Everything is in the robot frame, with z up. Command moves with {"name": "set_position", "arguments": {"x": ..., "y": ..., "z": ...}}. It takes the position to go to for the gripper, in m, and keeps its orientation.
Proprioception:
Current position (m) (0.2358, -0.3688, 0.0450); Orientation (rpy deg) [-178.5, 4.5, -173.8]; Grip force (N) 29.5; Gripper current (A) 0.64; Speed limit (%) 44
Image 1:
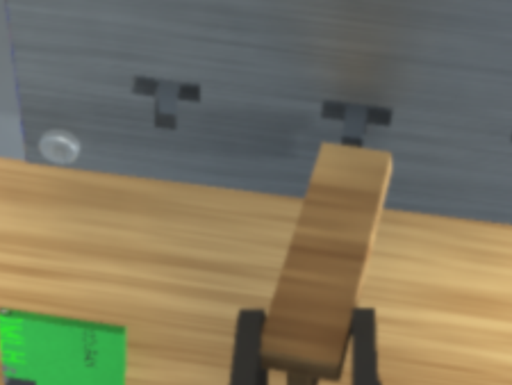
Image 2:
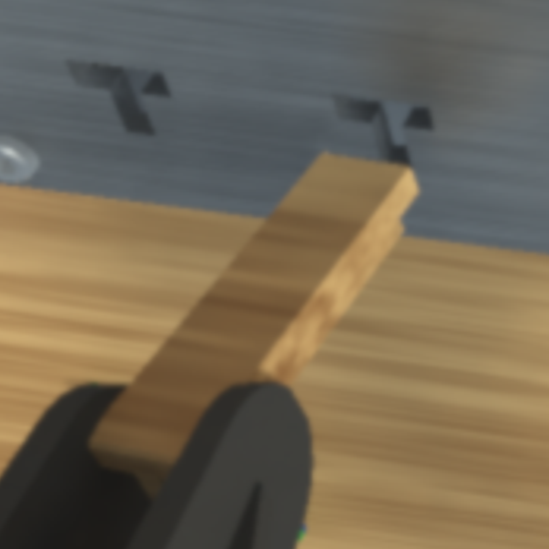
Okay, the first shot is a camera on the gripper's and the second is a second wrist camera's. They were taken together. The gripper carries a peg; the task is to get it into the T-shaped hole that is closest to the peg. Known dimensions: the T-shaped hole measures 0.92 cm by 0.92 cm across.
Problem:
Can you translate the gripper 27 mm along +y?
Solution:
{"name": "set_position", "arguments": {"x": 0.2358, "y": -0.3418, "z": 0.0450}}

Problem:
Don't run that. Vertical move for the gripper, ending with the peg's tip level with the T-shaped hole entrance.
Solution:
{"name": "set_position", "arguments": {"x": 0.2358, "y": -0.3688, "z": 0.0396}}
